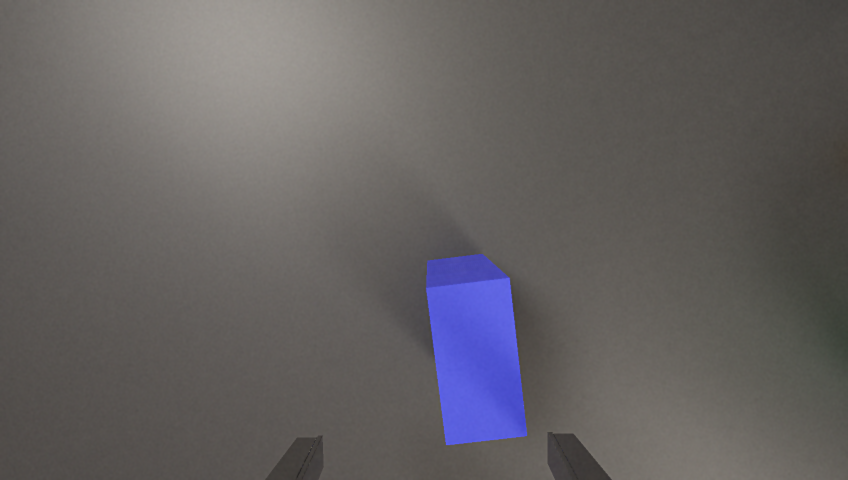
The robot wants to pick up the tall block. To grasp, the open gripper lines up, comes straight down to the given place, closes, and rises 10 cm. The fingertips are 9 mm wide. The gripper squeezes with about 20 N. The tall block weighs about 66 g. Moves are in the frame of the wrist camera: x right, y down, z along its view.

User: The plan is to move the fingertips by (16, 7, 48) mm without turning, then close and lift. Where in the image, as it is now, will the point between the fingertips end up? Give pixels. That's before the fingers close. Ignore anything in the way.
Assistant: (472, 409)

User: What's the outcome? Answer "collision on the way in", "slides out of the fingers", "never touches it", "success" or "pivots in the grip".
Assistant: never touches it

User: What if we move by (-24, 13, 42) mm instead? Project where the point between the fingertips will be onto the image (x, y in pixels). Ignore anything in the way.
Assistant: (369, 431)

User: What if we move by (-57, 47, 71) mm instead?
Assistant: (304, 476)

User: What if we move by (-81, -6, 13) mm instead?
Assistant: (178, 409)

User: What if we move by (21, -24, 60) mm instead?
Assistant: (480, 325)

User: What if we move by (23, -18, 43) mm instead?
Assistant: (491, 347)
